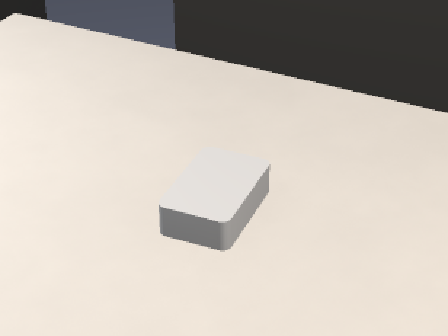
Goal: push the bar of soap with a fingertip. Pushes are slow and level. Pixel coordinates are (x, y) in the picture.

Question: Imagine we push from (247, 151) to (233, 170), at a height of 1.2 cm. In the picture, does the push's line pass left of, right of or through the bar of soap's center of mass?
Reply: Through it

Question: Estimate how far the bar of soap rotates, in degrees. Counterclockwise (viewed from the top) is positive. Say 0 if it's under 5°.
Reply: 0
